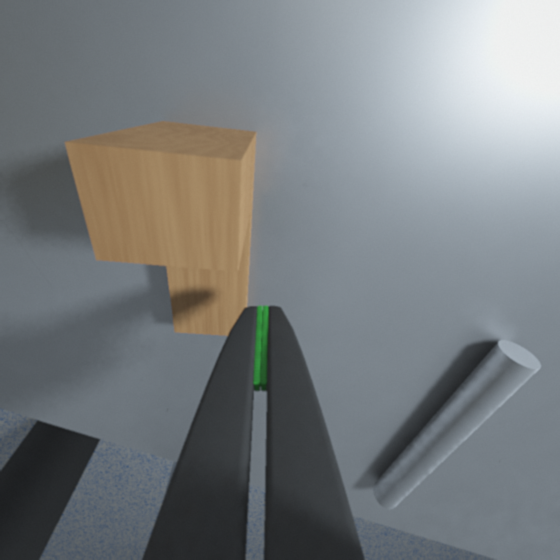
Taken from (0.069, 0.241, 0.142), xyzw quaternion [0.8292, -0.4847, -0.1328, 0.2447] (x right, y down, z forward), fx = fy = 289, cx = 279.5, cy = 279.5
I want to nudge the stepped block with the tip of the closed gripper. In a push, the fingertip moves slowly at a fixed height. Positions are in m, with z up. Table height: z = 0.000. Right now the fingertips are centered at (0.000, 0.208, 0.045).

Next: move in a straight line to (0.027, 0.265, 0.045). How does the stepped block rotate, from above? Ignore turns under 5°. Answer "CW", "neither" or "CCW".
CCW

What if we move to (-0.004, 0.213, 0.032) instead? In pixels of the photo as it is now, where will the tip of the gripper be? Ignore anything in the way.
(250, 295)

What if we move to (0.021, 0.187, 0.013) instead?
(320, 257)
